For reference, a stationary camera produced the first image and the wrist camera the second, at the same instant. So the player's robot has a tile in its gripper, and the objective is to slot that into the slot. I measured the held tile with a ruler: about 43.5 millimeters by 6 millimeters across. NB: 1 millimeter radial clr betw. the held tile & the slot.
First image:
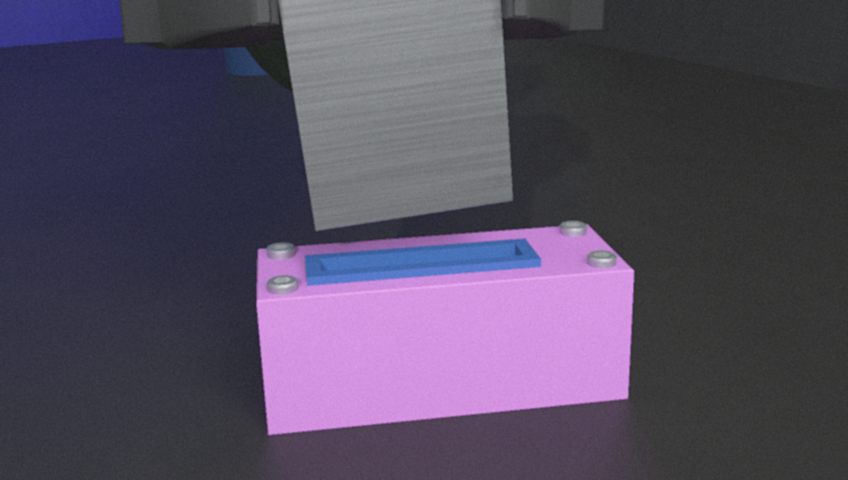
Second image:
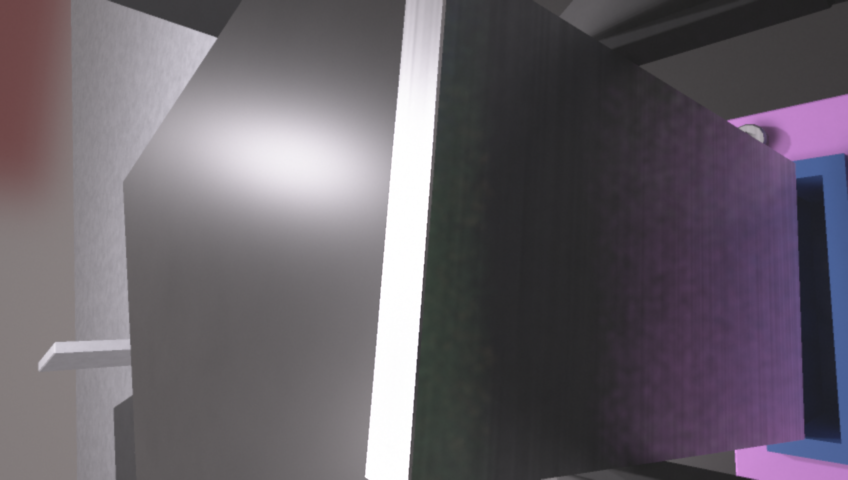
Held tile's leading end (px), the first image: (413, 210)
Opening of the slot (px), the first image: (421, 256)
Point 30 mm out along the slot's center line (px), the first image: (417, 126)
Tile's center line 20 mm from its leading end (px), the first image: (403, 124)
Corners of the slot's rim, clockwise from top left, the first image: (319, 258), (515, 243), (523, 255), (321, 271)
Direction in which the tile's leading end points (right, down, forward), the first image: [0.10, 0.89, 0.44]
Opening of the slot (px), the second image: (804, 305)
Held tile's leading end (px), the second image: (779, 296)
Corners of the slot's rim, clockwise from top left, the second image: (771, 181), (822, 174), (841, 444), (786, 435)
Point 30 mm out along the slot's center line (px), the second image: (750, 306)
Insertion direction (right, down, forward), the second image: [0.72, 0.07, 0.70]
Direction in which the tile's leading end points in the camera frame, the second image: [0.79, 0.15, 0.60]
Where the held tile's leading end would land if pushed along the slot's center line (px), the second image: (797, 296)
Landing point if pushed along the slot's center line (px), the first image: (414, 258)
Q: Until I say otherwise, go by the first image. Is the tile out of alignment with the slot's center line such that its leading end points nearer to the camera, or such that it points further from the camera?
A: Further
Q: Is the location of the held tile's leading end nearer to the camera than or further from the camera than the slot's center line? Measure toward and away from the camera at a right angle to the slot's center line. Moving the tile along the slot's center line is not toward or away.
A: Nearer
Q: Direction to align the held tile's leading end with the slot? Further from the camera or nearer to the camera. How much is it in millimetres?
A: 1.2 mm further
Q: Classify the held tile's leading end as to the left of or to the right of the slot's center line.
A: Left
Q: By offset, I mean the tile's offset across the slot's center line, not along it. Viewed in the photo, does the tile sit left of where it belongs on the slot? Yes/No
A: Yes
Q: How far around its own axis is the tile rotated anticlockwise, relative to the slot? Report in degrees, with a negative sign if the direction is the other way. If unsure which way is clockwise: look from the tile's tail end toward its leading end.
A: 0
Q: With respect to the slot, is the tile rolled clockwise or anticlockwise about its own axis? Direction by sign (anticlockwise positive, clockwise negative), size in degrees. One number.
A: 0
